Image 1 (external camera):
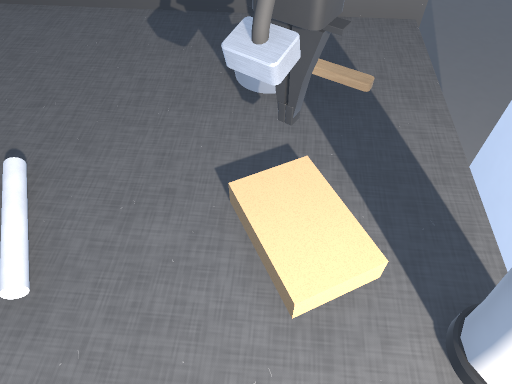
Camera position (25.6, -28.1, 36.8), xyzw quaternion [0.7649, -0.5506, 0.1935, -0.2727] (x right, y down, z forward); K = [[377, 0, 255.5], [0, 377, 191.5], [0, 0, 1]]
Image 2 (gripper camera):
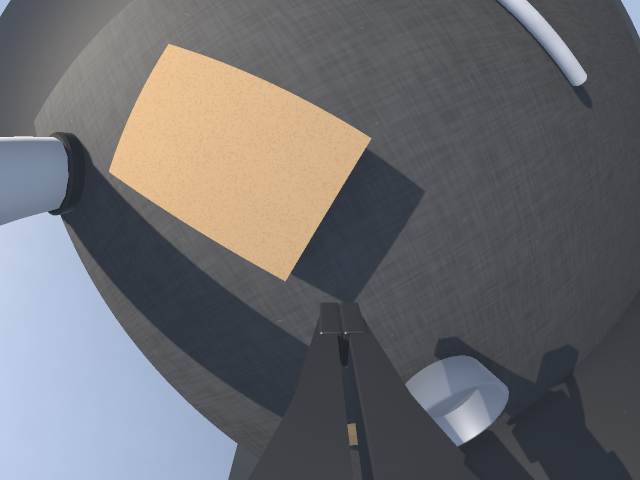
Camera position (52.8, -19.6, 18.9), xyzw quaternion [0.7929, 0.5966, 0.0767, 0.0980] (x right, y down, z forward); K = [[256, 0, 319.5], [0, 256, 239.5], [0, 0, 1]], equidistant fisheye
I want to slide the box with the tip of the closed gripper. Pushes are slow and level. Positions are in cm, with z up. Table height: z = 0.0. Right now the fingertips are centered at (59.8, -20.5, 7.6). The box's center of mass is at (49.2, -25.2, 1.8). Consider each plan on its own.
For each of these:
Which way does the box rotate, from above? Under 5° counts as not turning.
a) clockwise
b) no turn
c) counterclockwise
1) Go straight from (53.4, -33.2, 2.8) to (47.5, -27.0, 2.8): a
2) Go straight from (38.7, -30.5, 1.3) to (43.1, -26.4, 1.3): a
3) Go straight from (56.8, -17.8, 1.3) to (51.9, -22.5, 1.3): b
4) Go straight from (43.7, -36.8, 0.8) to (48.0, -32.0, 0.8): c
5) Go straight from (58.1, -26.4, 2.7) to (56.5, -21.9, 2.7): c
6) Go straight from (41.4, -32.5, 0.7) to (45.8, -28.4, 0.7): b
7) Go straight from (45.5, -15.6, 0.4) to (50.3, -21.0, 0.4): a
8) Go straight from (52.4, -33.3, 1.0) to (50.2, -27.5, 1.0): b
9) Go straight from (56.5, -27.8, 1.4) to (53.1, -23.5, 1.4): c
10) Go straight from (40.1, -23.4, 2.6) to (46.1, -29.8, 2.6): c
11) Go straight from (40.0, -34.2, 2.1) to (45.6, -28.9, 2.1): b
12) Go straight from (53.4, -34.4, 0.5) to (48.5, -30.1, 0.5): a
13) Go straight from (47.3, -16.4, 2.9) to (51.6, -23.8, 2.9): a
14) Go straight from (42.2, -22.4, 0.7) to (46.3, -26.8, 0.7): c
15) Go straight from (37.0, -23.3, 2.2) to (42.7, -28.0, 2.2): c
